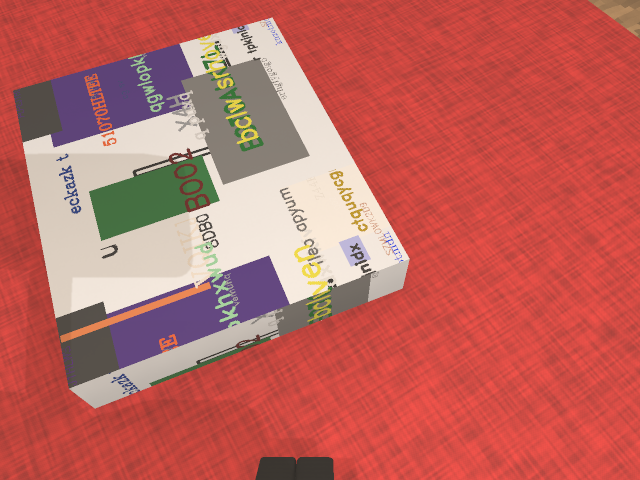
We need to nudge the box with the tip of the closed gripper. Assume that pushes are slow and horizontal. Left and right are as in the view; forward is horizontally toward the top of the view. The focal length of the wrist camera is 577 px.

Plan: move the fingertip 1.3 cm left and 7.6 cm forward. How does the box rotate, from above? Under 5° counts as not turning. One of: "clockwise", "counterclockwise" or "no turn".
counterclockwise

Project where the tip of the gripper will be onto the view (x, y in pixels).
(266, 245)

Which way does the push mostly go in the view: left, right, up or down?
up

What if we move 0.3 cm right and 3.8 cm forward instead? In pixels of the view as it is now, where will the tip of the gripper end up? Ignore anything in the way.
(307, 346)

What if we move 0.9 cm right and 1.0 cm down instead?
(329, 476)

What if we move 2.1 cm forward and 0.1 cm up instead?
(298, 397)
